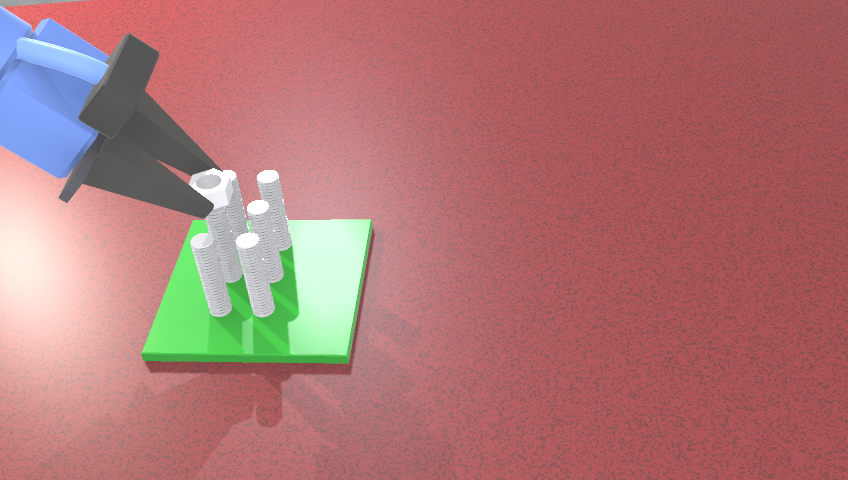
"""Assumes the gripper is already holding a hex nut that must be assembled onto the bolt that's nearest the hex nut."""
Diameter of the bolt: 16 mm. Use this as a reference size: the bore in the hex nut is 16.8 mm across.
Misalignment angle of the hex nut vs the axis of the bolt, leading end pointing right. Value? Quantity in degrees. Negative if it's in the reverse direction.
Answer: -1
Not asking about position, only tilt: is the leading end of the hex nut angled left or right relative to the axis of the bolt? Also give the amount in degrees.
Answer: 1° left
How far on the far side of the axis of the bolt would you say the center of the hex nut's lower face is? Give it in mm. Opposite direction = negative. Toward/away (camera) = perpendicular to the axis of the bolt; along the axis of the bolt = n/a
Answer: -1
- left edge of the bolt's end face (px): [203, 209]
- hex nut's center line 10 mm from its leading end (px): [209, 186]
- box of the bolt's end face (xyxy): [203, 200, 224, 213]
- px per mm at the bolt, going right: 1.5
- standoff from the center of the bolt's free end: 8 mm
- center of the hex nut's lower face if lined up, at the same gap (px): [211, 197]
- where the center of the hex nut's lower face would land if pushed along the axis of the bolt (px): [214, 207]
